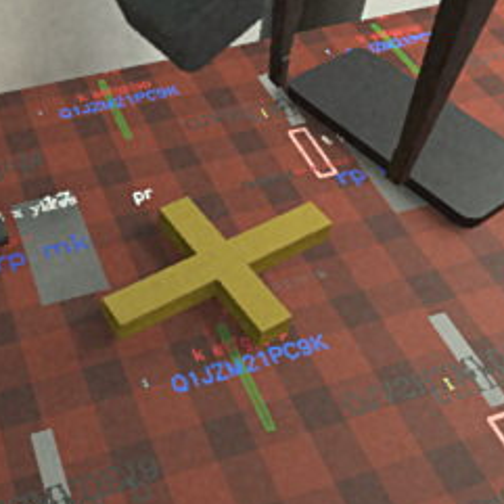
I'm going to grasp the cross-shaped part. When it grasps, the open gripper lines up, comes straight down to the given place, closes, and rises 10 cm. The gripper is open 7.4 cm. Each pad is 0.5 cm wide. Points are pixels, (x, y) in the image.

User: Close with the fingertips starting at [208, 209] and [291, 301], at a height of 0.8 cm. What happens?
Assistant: It's held firmly, and lifts cleanly.
